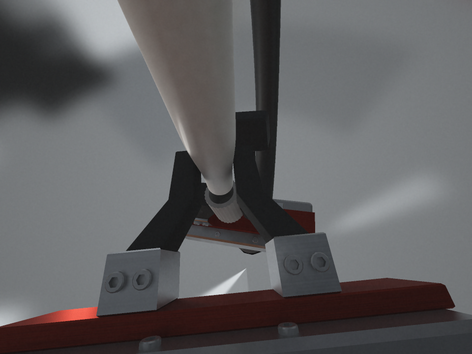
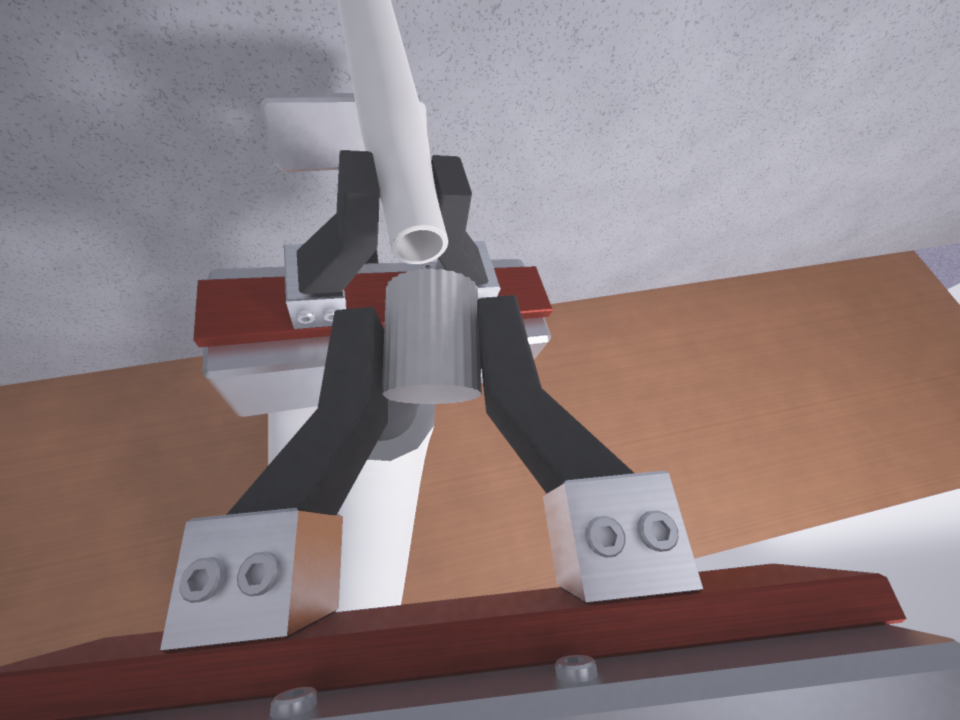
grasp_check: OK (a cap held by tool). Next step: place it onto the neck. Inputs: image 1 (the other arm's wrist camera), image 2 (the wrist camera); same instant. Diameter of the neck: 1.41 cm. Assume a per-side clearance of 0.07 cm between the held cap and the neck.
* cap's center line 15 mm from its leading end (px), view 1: (226, 202)
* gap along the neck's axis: 13.3 mm
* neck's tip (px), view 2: (420, 246)
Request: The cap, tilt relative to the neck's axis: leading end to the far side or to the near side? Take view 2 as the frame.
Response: near side
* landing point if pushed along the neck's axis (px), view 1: (219, 183)
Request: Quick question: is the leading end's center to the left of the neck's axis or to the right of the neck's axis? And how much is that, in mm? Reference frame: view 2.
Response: 0.6 mm right
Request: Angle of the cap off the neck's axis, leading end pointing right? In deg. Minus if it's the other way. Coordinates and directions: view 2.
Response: 12
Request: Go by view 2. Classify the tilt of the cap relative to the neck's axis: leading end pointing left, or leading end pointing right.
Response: right
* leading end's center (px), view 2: (432, 291)
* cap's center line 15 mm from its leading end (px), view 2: (432, 352)
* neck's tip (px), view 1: (220, 183)
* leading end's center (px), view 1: (221, 192)
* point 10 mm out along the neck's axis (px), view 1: (221, 189)
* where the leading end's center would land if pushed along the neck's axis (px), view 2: (422, 247)
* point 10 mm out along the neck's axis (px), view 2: (427, 279)
